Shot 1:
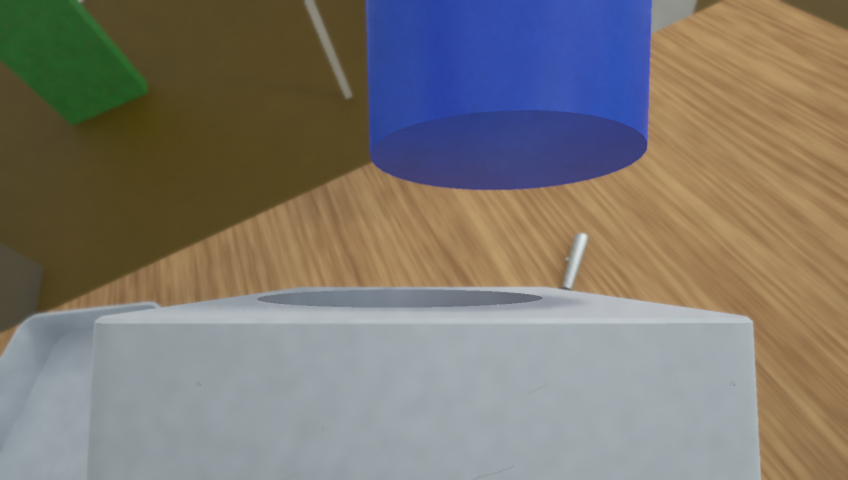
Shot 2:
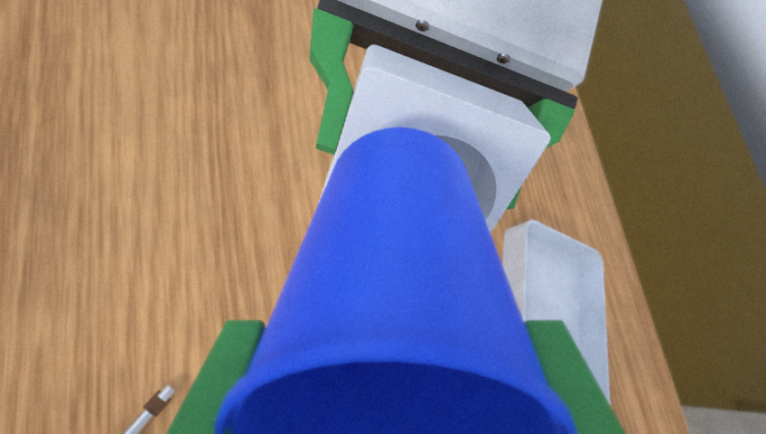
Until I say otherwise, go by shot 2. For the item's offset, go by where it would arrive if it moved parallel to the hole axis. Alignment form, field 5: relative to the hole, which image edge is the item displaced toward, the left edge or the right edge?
Left edge
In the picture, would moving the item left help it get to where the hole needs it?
No
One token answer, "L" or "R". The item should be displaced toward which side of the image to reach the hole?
R
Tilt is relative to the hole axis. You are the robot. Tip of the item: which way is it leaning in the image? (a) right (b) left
a
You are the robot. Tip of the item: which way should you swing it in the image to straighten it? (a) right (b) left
b
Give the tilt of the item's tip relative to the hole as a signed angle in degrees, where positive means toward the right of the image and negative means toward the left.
+2°
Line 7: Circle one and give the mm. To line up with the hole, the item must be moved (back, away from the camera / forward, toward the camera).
Back, away from the camera, 17 mm
